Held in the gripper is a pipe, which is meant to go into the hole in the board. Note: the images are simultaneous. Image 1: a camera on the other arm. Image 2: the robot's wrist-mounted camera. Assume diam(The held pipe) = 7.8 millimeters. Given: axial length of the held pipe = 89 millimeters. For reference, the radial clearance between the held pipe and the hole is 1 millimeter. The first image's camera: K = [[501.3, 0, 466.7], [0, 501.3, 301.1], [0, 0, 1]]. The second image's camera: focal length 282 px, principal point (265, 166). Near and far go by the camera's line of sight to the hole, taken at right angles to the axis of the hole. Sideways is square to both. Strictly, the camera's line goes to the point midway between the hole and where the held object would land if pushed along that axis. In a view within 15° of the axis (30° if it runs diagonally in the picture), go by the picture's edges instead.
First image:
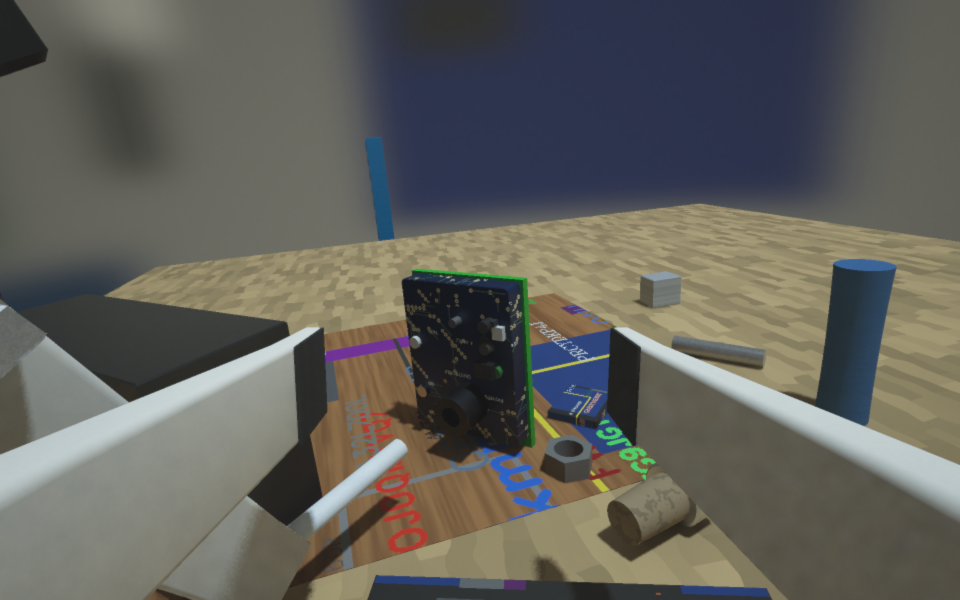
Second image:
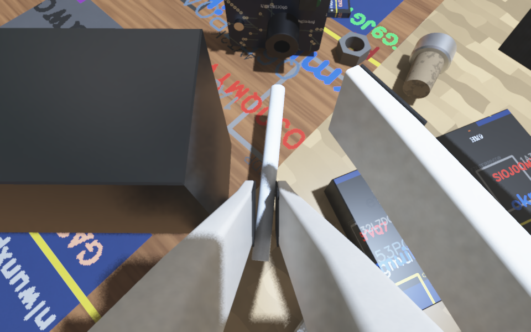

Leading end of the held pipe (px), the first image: (400, 447)
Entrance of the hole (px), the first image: (450, 417)
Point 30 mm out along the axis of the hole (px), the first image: (407, 451)
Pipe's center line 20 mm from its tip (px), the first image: (364, 477)
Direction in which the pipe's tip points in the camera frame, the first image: [0.57, -0.33, 0.75]
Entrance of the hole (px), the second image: (281, 46)
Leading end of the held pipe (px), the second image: (277, 88)
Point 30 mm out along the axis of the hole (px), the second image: (278, 88)
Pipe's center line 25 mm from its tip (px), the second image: (273, 130)
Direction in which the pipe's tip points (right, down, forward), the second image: [0.10, -0.94, 0.32]
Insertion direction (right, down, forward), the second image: [0.08, -0.93, 0.37]
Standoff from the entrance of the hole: 33.5 mm
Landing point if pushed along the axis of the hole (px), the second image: (281, 41)
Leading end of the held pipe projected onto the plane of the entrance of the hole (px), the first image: (449, 409)
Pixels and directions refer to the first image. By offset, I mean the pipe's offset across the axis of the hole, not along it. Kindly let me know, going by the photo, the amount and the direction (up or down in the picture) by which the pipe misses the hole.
Up, 3.2 mm
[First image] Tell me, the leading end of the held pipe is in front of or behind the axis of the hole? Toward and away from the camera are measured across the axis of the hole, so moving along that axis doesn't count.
In front
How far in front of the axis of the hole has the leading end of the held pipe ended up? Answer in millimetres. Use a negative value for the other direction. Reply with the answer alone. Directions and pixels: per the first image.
2.5
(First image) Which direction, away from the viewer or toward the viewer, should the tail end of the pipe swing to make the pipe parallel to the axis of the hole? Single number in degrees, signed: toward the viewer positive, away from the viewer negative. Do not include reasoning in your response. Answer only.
2
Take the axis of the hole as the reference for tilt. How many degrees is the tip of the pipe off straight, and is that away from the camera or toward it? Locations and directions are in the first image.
2°, toward the camera
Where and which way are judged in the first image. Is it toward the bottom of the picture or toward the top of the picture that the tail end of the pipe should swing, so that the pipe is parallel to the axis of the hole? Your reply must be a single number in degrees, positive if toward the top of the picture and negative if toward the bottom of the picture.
1
